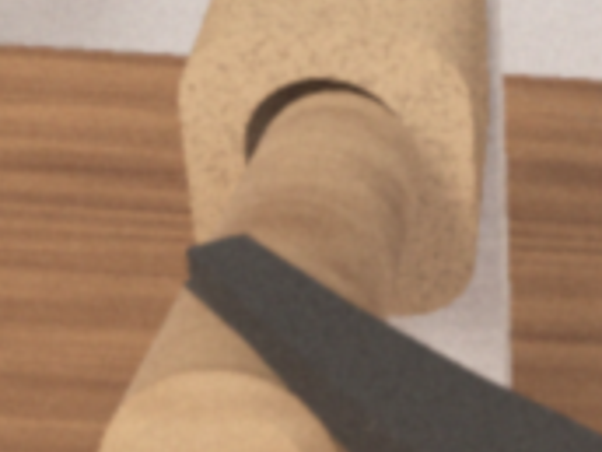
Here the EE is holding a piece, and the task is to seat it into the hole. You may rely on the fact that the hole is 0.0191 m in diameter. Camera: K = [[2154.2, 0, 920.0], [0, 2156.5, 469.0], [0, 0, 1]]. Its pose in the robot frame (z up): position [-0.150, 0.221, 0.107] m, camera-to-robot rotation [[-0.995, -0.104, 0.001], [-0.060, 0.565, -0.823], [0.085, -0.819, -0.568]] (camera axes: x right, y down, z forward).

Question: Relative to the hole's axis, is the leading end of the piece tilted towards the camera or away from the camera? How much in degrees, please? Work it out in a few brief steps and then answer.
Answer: If it were straight, the piece would be seen about 28° from end-on
It's seen about 17° from end-on
Its tail end leans 28 - 17 = 11° towards the camera, so its leading end points away from the camera
Answer: away, 11°
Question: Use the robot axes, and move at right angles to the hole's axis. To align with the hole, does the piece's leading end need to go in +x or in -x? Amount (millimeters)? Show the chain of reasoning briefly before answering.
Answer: Move right ≈ -2.0 mm, along [-0.95, -0.17, -0.25]
Move away from the camera ≈ 0.5 mm, along [0.25, 0.04, -0.97]
x: -2.0 × -0.95 + 0.5 × 0.25 = 2.0 mm
Answer: +x, 2.0 mm
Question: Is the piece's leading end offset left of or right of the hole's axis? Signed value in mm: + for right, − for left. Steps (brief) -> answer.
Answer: Leading end at [343, 166], hole at [327, 152]
Gap along the axis ≈ 3.3 mm
Pushed straight in, it lands at [345, 153]
Its miss has a component of 17.7 px right
Scale that way ≈ 8.93 px/mm
Offset = 17.7 / 8.93 = 2.0 mm
Answer: 2.0
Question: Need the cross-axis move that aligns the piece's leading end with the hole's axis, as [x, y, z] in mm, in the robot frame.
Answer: [2.0, 0.4, 0.0]
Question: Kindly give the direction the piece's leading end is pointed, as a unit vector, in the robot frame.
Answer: [0.18, -0.96, -0.20]
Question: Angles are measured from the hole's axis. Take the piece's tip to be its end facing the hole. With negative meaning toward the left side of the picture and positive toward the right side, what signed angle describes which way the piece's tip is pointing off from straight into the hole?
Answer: +3°
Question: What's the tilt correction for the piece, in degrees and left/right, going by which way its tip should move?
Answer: 3° left
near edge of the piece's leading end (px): [356, 107]
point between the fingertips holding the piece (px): [225, 380]
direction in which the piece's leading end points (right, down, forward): [-0.14, -0.40, 0.91]
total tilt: 11°
